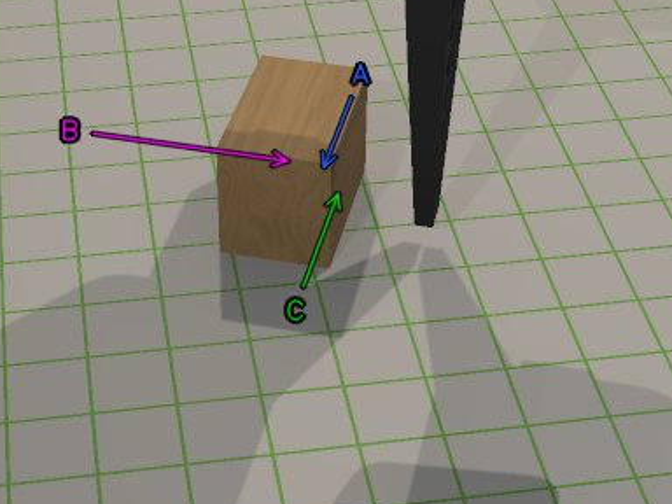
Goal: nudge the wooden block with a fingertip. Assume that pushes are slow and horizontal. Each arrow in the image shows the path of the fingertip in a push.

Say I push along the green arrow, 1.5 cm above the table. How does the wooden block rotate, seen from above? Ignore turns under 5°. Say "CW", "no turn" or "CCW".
CCW

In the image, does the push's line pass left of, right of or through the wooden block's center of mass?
Right of it

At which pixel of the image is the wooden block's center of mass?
(294, 159)

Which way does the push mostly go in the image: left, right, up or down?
up

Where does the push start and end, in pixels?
From (303, 287) to (337, 194)
